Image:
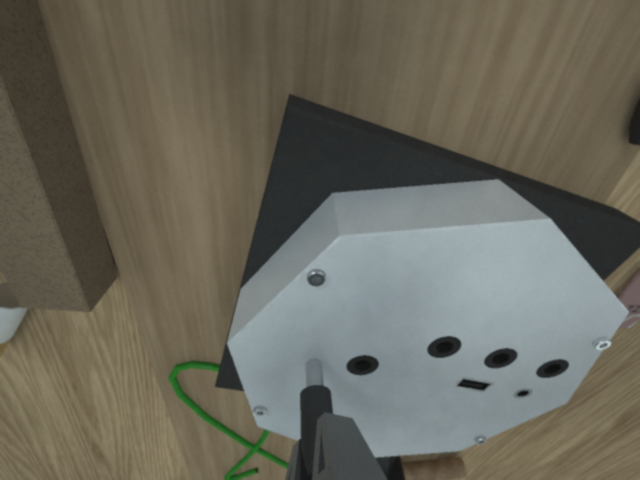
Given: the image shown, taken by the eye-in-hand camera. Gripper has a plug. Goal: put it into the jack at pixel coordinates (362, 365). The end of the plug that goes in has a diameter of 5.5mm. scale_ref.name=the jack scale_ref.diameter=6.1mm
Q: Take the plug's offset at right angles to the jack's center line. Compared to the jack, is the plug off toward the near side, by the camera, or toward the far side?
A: Toward the near side, 6.3 mm.

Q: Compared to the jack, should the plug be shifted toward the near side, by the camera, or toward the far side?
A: Toward the far side, 6.3 mm.

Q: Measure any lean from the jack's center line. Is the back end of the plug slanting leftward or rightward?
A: It slants rightward.

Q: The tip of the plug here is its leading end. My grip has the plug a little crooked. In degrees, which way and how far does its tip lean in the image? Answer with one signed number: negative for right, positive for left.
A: 2°

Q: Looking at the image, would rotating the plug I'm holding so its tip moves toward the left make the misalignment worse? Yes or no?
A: Yes

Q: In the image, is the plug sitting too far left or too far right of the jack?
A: Left

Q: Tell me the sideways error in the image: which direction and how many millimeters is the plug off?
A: Left, 16.4 mm

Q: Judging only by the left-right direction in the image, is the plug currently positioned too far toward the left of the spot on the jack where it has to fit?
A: Yes
